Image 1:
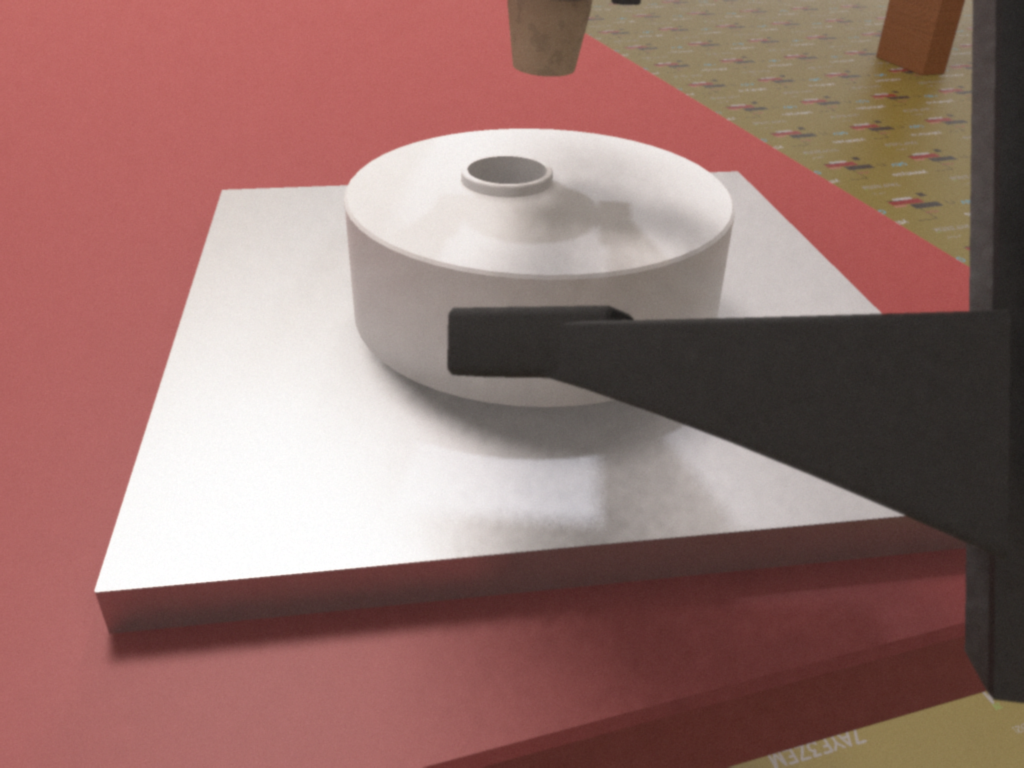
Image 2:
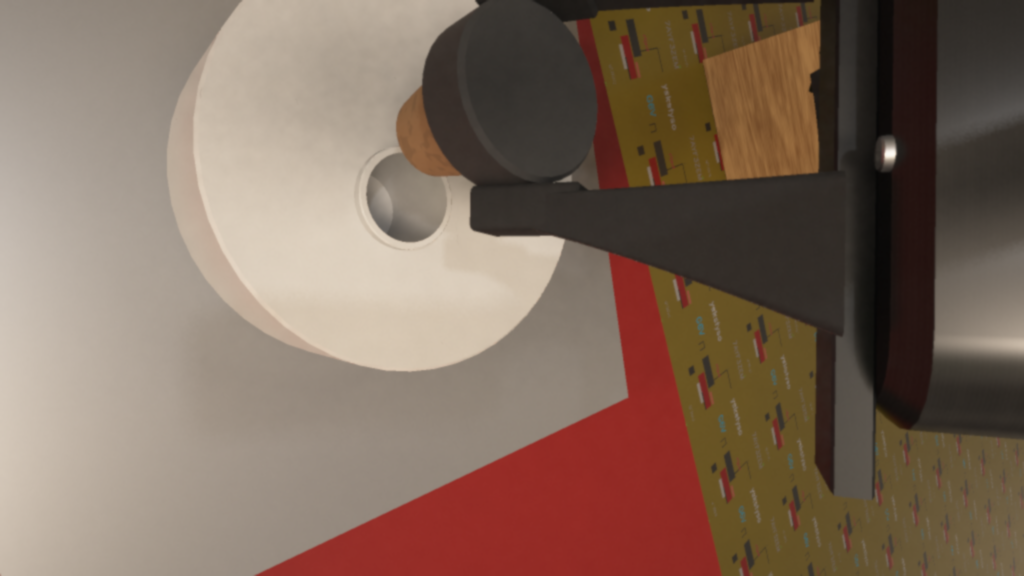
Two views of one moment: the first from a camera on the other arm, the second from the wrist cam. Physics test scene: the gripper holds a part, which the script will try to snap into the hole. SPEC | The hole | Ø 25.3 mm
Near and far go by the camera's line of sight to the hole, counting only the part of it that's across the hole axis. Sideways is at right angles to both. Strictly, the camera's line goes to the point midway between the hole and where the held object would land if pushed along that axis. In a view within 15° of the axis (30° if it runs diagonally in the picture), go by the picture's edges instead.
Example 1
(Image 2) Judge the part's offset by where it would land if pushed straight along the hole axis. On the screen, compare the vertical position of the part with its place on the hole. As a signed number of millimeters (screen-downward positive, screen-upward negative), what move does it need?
+13 mm
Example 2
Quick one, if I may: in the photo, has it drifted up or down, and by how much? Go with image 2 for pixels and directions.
Up, 13 mm
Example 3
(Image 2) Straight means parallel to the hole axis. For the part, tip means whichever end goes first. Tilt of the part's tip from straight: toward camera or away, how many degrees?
Toward, 3°
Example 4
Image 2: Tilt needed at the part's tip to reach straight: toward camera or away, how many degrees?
Away, 3°
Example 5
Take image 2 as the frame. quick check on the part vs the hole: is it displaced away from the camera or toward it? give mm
toward the camera, 5 mm
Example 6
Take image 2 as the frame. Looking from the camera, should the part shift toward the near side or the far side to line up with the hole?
Far side
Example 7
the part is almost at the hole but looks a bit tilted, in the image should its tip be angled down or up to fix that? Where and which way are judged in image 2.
its tip should be angled up.
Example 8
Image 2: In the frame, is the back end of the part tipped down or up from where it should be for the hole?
up
